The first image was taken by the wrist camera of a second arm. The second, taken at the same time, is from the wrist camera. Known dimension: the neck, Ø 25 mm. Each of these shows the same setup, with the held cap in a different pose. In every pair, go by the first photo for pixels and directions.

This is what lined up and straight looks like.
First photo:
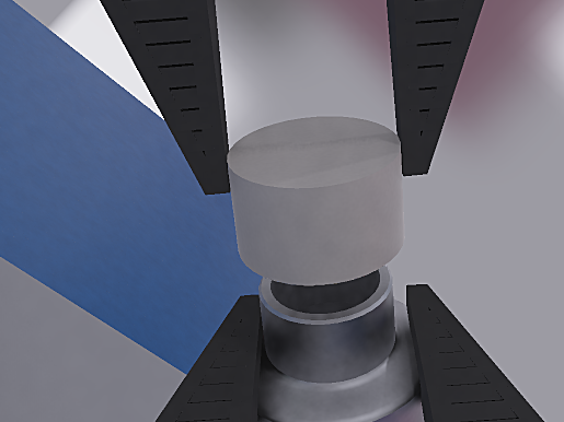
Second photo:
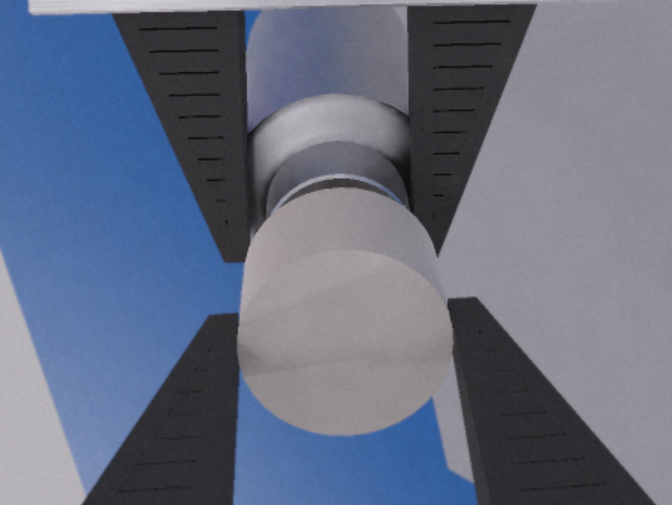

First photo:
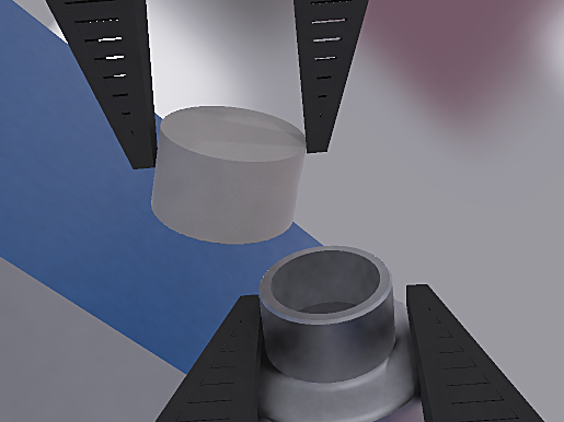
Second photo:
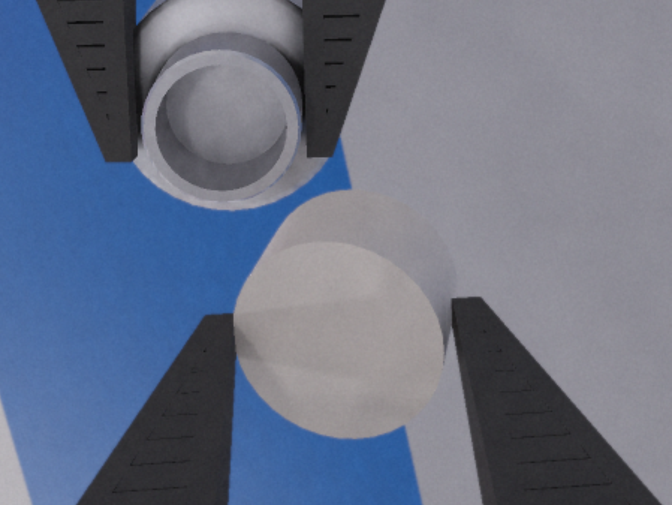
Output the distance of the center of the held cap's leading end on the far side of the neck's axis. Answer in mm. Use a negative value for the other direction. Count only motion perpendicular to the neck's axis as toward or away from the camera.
26

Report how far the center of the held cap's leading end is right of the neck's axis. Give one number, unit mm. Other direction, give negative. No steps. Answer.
-18
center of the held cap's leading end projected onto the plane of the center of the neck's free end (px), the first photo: (225, 224)
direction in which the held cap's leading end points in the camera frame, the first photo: [-0.18, 0.95, 0.27]

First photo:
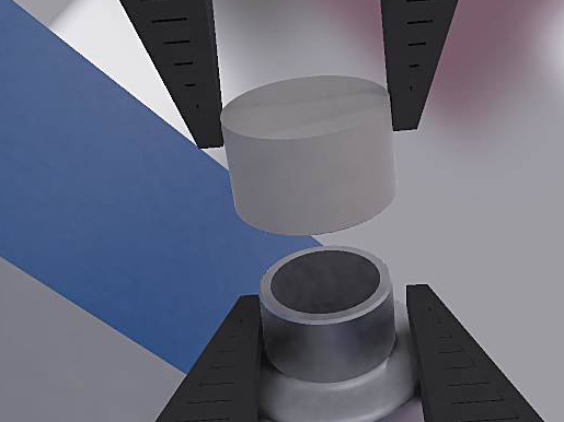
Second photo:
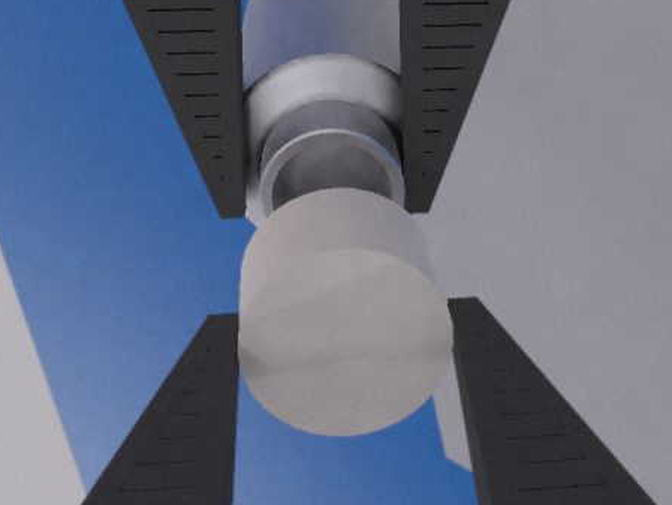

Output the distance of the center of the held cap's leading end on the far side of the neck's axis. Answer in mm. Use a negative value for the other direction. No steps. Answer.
5

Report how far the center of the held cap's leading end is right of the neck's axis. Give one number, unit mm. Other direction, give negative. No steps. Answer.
0
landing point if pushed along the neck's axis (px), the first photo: (322, 264)
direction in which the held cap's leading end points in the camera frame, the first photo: [0.10, 0.94, 0.32]

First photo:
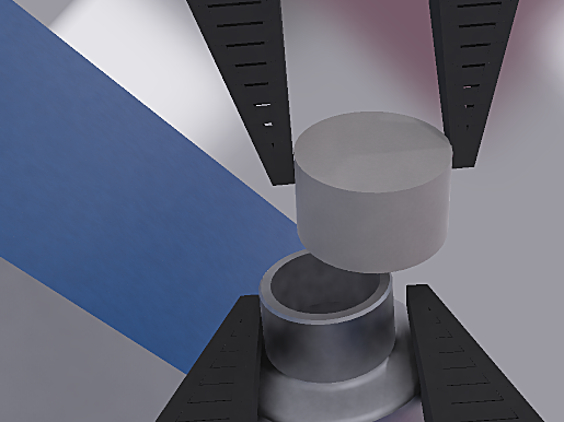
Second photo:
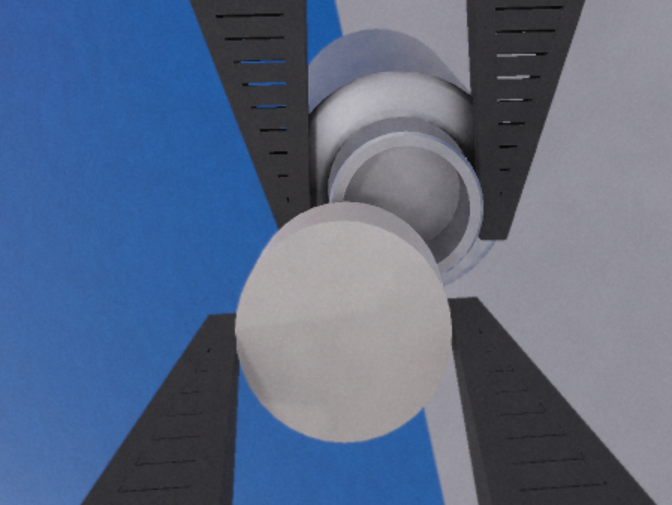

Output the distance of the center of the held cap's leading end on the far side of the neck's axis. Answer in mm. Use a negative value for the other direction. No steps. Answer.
13

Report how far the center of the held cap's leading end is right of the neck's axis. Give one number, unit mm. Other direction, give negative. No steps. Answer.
10
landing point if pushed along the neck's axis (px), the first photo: (373, 239)
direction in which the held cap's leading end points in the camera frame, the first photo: [0.01, 0.91, 0.42]

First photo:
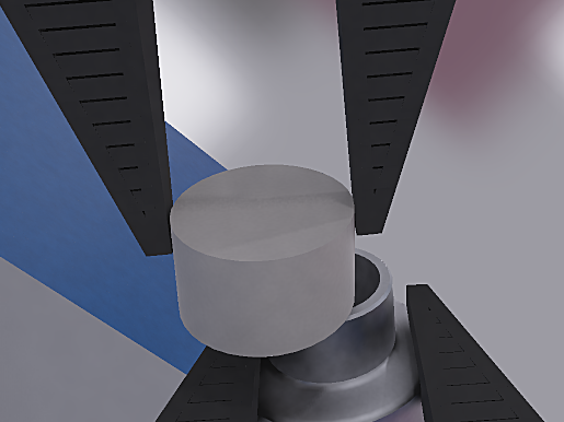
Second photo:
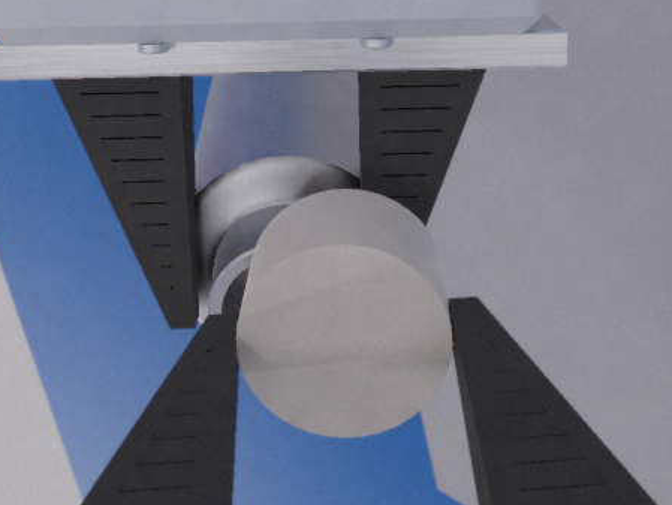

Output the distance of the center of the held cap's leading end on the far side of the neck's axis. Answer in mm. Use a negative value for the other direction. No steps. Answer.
-7

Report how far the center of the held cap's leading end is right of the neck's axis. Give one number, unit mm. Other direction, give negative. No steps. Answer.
-11
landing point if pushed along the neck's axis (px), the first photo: (269, 310)
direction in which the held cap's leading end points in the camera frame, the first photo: [0.00, 0.93, 0.36]
